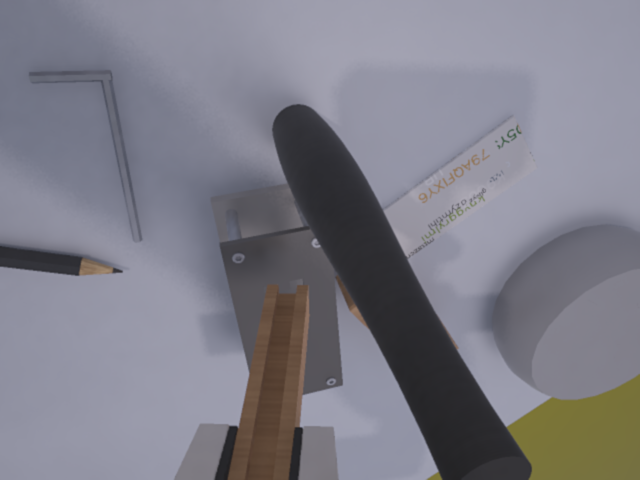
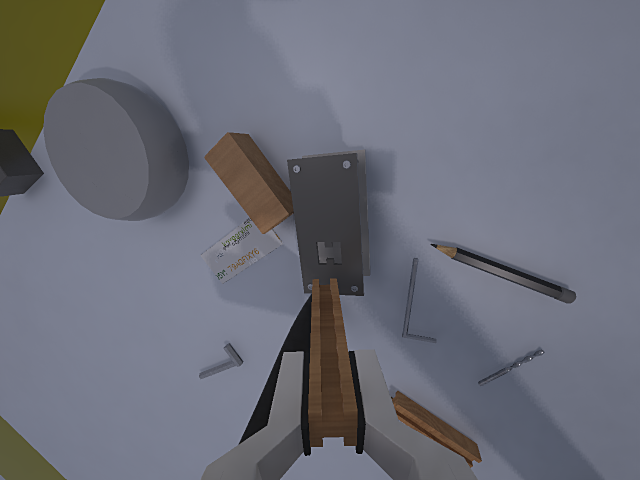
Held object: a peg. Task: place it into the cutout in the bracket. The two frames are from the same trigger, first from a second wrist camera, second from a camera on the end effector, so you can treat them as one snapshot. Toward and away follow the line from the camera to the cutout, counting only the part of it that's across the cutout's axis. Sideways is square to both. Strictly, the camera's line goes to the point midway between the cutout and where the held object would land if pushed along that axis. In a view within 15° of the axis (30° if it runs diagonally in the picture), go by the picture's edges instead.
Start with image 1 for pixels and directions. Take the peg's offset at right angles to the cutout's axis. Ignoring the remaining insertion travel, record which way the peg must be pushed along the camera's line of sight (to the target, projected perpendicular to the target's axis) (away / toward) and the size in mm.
Away, 14.4 mm
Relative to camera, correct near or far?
Far
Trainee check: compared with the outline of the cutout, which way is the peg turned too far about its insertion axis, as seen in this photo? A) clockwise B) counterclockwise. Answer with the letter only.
A
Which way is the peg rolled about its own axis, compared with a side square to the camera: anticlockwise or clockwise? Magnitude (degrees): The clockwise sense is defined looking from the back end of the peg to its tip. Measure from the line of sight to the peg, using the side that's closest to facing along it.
9 deg anticlockwise
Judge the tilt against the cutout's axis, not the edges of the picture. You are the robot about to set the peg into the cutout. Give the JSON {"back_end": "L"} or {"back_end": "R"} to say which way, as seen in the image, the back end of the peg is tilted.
{"back_end": "L"}
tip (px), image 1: [288, 300]
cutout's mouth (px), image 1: [286, 297]
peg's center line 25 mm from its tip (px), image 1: [281, 355]
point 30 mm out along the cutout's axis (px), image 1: [301, 353]
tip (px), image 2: [324, 289]
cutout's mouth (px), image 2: [329, 253]
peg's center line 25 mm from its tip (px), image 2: [326, 315]
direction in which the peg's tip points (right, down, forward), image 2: [-0.01, -0.32, 0.95]
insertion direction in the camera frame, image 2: [0.25, -0.32, 0.91]
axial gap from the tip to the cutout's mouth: 18.9 mm
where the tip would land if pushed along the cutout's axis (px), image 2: [331, 274]
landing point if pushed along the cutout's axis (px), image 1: [279, 268]
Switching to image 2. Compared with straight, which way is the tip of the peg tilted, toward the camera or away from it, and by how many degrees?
Away from the camera, 7°
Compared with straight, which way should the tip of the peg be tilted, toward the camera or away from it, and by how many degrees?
Toward the camera, 7°
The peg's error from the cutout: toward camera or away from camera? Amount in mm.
Away from camera, 12.1 mm.
